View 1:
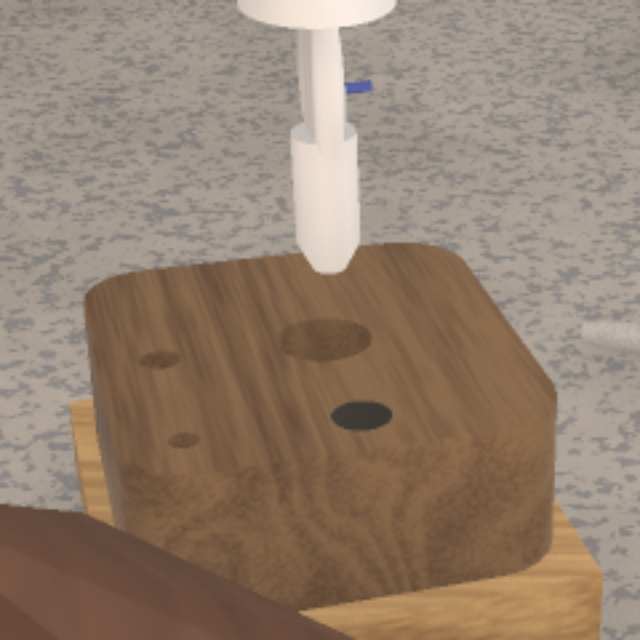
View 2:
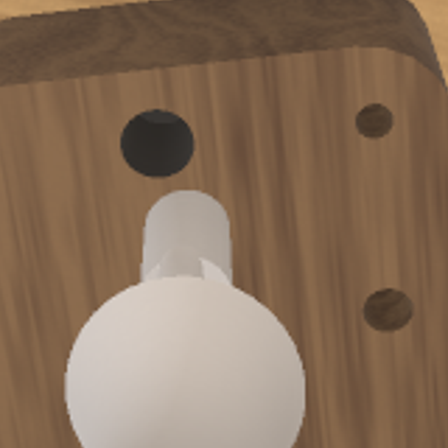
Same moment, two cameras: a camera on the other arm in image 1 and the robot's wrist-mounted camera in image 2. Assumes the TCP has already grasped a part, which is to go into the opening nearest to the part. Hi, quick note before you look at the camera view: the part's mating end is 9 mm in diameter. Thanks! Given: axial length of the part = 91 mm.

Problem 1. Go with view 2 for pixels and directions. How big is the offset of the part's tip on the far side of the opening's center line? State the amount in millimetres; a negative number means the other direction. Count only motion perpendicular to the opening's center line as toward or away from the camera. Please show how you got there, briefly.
View 2: tip at [187, 213], opening at [157, 144]
View 1: tip at [329, 265], opening at [361, 415]
Let g be the gap along the axis, d the offset away from view 2's camera, and s the offset to the right in view 2
s ≈ 4.1 mm
In view 2 it looks 7.1 mm out along the axis: 0.4 g + 0.91 d - 0.02 s = 7.1
In view 1 it looks 21.2 mm out along the axis: 0.87 g + 0.49 d - 0.01 s = 21.2
Solving: g = 26.5 mm, d = -3.8 mm
Answer: -3.8
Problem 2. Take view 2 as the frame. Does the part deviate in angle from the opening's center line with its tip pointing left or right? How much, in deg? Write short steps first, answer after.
Tip at [187, 213]
30 mm back along its center line: [185, 345]
If it were straight, that would be at [179, 358]
The difference has a component of 4.7 px right
At about 11.02 px/mm, that's 4.7 / 11.02 = 0.4 mm
Its rear end leans asin(0.4 / 30) = 1° that way, so its tip points left
Answer: Left, 1°
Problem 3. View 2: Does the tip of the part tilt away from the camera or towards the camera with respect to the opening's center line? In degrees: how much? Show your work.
If it were straight, the part would be seen about 26° from end-on
It's seen about 24° from end-on
Its rear end leans 26 - 24 = 2° towards the camera, so its tip points away from the camera
Answer: Away, 2°
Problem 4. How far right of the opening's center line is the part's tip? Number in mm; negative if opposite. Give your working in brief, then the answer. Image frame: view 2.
Tip at [187, 213], opening at [157, 144]
Gap along the axis ≈ 26.5 mm
Pushed straight in, it lands at [192, 118]
Its miss has a component of 32.9 px right
Scale that way ≈ 8.12 px/mm
Offset = 32.9 / 8.12 = 4.1 mm
Answer: 4.1
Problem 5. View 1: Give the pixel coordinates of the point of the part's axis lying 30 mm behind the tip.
[320, 64]
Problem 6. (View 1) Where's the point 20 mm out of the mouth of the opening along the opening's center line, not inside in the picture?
[358, 295]
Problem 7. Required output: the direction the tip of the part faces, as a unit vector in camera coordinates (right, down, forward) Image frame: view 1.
[-0.01, 0.88, 0.48]
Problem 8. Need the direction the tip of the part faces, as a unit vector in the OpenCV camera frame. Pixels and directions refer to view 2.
[0.06, -0.42, 0.90]
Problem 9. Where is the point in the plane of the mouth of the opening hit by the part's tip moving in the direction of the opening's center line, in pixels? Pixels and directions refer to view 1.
[335, 429]
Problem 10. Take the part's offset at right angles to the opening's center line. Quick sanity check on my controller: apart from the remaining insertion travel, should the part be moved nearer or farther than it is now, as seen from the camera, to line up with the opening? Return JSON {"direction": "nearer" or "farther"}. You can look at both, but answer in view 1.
{"direction": "farther"}
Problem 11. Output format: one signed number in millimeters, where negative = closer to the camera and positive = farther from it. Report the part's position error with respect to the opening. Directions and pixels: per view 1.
-3.9
